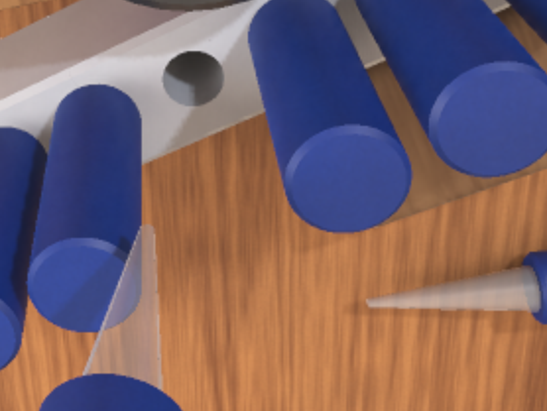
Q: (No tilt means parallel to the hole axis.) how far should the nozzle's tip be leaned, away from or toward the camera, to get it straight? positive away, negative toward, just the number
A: +2°
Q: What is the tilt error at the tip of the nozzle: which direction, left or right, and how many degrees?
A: Right, 6°
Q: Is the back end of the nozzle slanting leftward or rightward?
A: It slants leftward.
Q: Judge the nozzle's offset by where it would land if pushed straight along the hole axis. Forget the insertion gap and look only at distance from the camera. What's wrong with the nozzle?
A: Too close to the camera.
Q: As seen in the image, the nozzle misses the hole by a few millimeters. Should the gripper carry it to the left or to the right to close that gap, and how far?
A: To the right, 9.8 mm
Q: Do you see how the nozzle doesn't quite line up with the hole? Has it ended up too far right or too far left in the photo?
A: It's ended up too far left.
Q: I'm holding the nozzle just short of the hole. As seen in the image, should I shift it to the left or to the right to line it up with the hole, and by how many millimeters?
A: To the right, 9.8 mm
